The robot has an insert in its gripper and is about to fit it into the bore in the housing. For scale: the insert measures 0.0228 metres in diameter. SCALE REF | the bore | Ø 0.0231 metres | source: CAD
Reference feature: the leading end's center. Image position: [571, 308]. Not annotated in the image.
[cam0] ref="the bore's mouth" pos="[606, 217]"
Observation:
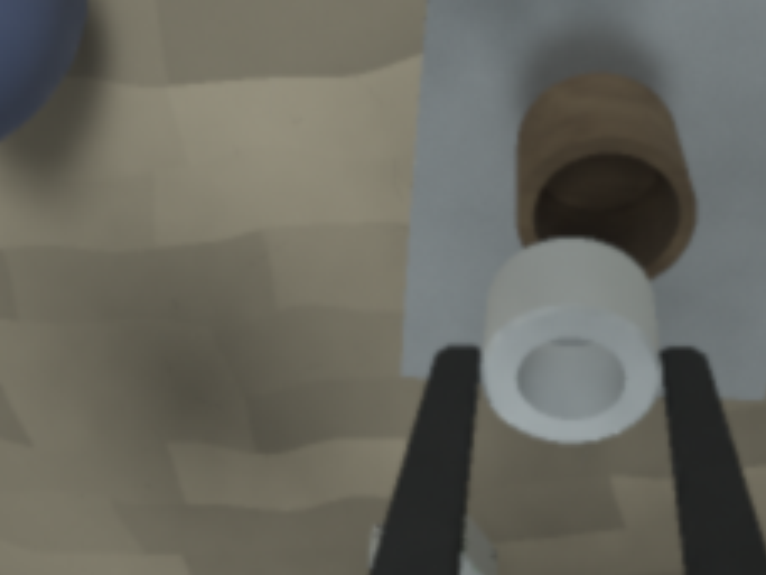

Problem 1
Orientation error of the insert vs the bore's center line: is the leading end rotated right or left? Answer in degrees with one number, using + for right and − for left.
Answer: 2

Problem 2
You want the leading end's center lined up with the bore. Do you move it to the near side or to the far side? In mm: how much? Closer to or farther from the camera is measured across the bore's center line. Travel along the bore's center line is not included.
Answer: Far side, 0.7 mm

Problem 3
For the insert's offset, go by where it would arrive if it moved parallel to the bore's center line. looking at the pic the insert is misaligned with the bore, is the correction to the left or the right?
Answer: to the right

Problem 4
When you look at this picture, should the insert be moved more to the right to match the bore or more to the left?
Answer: right
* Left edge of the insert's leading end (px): [488, 312]
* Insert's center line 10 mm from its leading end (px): [571, 352]
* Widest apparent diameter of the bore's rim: 147 px
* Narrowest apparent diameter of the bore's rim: 125 px
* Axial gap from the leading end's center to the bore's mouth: 24.0 mm
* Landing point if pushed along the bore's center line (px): [564, 217]
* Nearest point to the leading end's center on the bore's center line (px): [618, 307]
